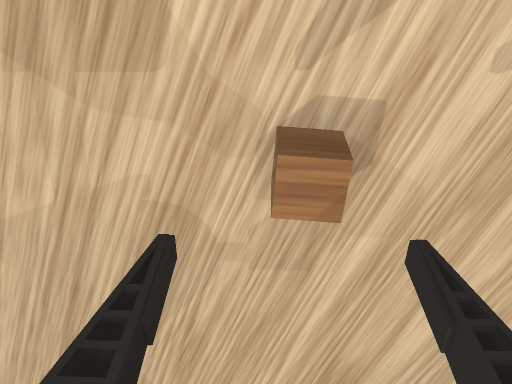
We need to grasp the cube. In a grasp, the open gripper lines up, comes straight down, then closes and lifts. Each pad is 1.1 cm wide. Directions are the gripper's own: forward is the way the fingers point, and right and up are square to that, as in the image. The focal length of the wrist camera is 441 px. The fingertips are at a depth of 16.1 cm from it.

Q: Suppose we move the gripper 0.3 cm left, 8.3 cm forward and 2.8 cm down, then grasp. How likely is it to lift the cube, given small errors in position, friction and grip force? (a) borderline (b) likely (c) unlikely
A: c

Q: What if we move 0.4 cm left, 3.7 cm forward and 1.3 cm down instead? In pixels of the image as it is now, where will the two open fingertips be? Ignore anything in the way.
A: (184, 218) and (370, 222)

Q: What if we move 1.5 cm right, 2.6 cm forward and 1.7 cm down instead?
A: (224, 240) and (417, 244)

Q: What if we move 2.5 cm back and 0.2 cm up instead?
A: (161, 291) and (429, 297)

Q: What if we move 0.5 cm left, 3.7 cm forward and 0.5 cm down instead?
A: (182, 204) and (371, 208)
